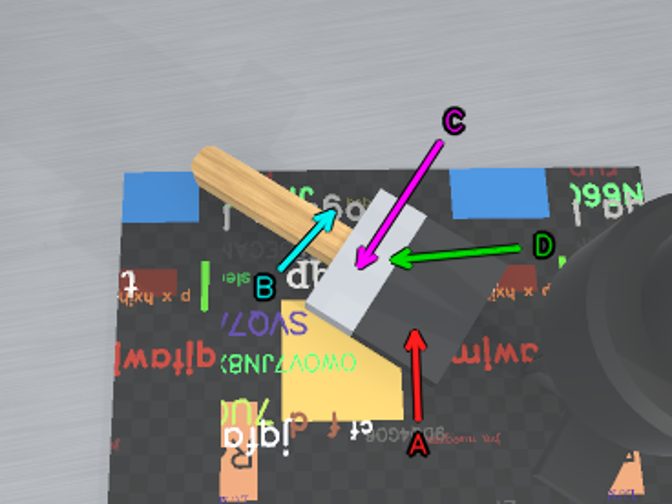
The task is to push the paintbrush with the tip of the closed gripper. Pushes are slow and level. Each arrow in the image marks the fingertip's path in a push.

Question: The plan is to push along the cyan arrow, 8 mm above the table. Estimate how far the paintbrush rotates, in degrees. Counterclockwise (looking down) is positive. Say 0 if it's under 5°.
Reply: -23
